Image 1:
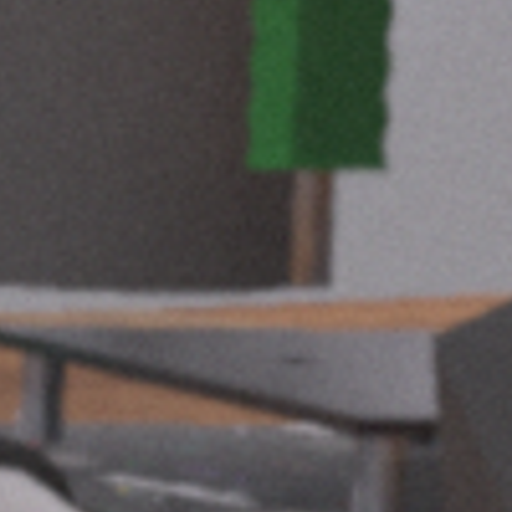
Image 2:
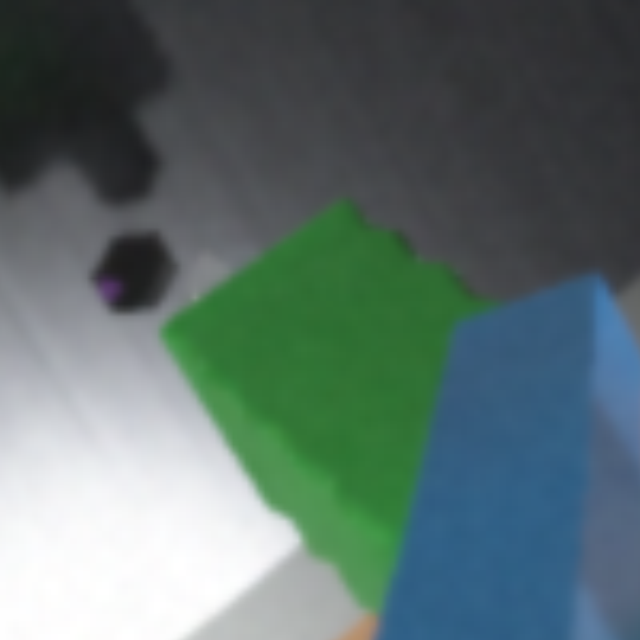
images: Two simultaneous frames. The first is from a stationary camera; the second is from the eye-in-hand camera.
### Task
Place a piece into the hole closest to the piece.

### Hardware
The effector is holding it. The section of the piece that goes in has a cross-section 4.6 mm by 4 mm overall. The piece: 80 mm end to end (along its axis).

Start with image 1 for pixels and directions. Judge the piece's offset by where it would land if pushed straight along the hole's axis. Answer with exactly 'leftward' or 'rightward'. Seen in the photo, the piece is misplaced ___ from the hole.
rightward
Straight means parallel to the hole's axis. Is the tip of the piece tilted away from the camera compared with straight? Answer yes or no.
no
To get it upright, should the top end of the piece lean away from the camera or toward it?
toward
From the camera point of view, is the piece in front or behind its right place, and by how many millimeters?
In front, 2.2 mm
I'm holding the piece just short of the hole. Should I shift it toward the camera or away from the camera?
I should shift it away from the camera.
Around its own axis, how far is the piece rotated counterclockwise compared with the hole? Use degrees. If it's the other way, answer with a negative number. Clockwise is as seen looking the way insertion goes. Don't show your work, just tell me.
0
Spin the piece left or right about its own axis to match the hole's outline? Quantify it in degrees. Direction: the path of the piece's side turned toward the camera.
0°
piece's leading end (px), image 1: (311, 288)
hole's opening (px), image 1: (296, 360)
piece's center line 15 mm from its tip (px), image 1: (317, 146)
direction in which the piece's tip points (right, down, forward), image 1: [-0.03, 1.00, 0.08]
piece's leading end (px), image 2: (223, 282)
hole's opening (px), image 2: (135, 273)
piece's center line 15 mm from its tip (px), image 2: (330, 372)
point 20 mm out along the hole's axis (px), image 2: (273, 381)
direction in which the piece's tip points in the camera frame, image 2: [-0.49, -0.15, 0.86]
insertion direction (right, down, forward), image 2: [-0.51, -0.13, 0.85]
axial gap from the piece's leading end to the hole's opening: 7.9 mm
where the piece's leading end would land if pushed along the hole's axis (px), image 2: (171, 245)
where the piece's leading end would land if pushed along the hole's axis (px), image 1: (307, 363)
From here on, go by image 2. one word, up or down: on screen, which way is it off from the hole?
up
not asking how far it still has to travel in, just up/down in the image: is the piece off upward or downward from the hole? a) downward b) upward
b
